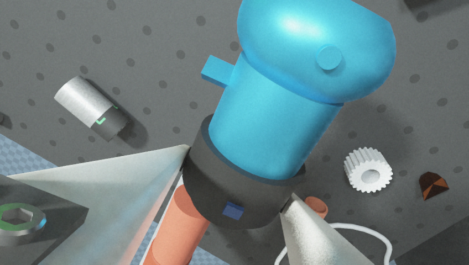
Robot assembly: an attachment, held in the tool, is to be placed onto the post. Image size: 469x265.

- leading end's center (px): (224, 199)
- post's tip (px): (196, 199)
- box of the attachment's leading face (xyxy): [189, 173, 257, 230]
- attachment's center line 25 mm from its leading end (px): (247, 157)
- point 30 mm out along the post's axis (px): (220, 150)
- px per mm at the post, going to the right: 2.2
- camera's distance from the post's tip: 13.2 cm
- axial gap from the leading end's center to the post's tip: 7 mm
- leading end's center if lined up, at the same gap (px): (201, 188)
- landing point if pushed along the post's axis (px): (218, 209)
